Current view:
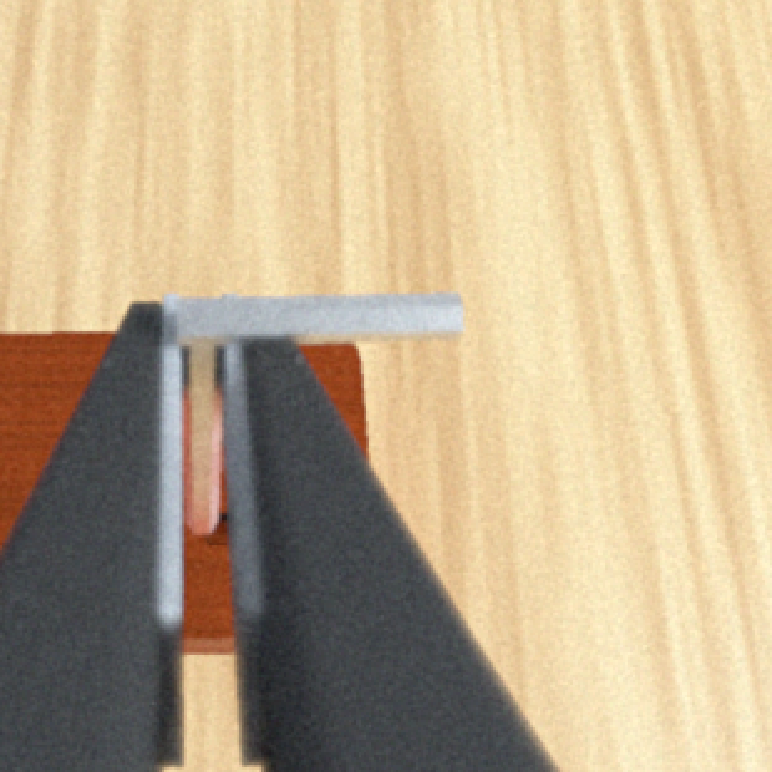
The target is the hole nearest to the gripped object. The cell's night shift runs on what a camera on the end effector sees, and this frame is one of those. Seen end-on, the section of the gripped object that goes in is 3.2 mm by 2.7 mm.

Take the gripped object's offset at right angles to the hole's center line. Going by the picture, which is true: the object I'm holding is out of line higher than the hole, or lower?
lower
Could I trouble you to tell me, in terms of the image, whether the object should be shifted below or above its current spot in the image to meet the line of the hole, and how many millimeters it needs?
Above, 2.3 mm
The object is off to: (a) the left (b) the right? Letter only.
a
